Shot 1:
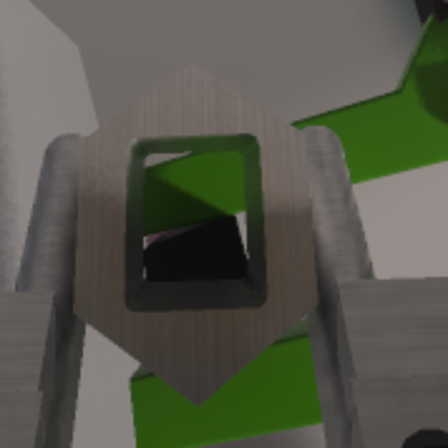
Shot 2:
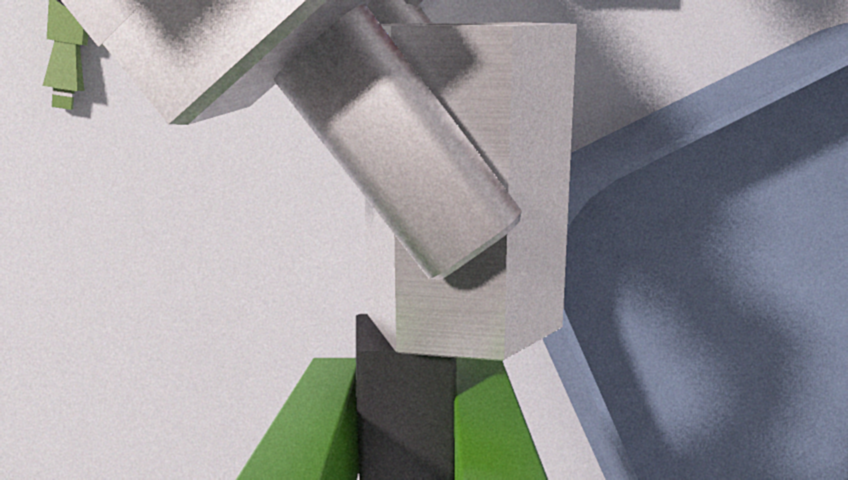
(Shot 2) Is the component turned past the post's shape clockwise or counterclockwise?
clockwise
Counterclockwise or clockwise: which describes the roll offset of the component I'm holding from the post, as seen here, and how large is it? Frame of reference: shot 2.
Clockwise, 16°.
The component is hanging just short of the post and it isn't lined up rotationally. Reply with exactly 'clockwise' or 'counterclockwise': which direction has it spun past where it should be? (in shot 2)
clockwise
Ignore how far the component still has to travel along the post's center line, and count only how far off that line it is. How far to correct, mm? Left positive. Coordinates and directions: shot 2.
7.8 mm
